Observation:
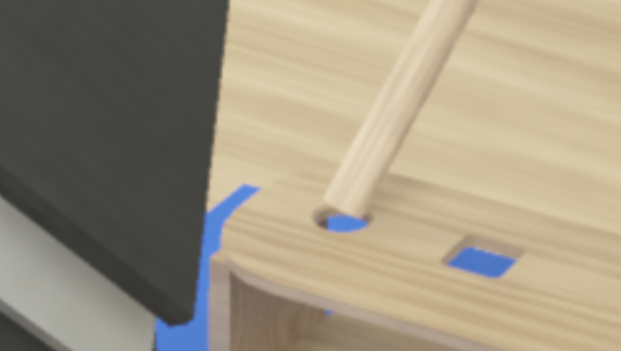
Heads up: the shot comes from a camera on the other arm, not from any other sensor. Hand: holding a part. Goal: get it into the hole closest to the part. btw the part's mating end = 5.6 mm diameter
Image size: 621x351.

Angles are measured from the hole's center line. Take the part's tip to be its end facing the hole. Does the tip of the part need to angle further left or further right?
Further right

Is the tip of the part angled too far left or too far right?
Too far left

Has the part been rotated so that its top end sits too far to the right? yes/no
yes

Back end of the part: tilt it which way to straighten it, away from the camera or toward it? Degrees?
Toward the camera, 20°

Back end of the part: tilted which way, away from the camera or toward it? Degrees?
Away from the camera, 20°
